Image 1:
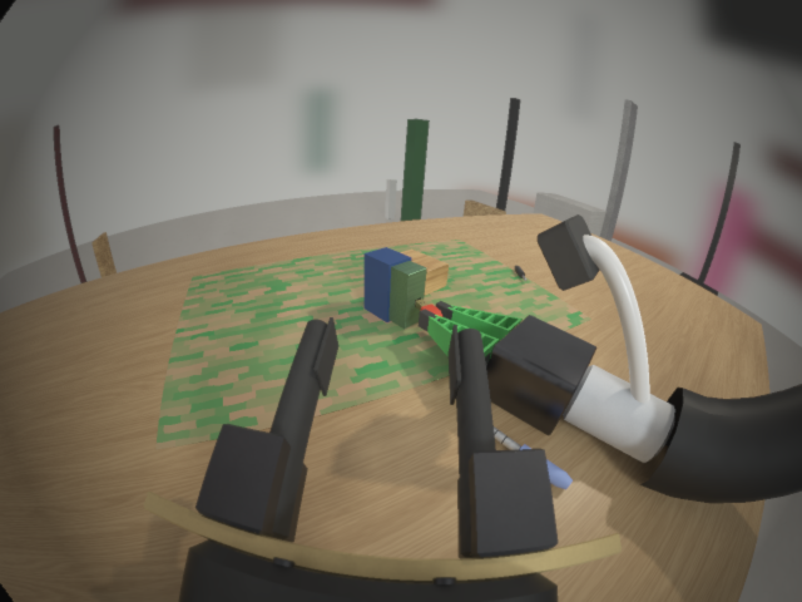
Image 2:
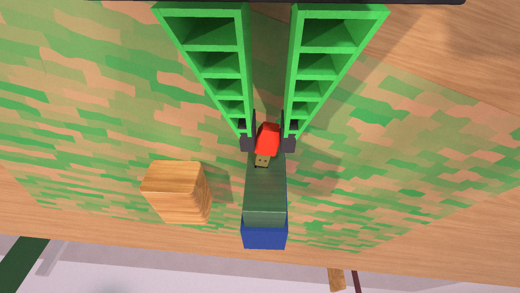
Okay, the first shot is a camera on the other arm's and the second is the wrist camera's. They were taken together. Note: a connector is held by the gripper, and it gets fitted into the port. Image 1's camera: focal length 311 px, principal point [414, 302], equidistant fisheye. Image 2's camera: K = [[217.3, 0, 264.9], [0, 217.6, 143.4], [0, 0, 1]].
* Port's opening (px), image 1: [417, 302]
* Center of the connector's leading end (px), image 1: [418, 302]
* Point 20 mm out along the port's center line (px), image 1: [433, 310]
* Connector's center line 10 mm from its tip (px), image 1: [424, 308]
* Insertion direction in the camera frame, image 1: [-0.73, -0.39, 0.56]
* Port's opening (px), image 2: [261, 163]
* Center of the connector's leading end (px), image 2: [261, 162]
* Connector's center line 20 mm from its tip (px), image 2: [267, 140]
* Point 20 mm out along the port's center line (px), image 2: [261, 142]
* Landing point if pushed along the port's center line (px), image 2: [261, 162]
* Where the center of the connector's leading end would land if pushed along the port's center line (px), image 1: [417, 302]
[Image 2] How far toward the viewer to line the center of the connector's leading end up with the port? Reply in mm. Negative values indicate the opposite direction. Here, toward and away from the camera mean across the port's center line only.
0
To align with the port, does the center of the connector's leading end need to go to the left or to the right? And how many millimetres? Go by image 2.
0 mm
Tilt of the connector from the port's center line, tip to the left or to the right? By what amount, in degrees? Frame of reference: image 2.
11.7 degrees left
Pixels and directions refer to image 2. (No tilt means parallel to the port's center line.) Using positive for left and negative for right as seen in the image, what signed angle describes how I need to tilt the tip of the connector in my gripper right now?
-11.7°
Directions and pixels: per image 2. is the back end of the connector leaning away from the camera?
yes
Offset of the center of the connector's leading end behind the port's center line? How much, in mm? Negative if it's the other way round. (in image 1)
0
